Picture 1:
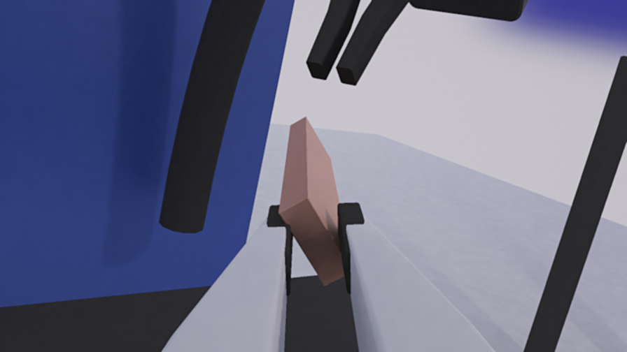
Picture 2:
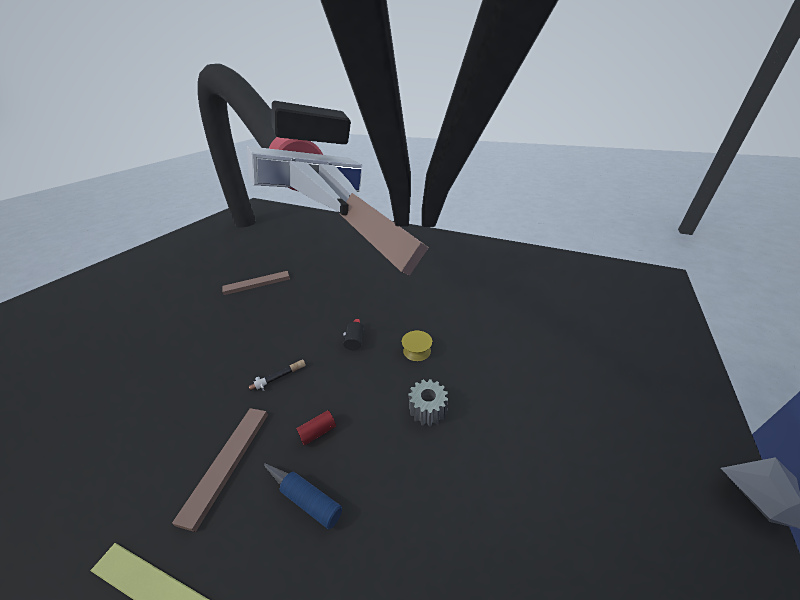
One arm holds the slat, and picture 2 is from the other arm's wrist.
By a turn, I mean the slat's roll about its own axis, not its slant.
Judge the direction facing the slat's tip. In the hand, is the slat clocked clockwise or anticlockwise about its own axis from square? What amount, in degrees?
Clockwise, 28.3 deg
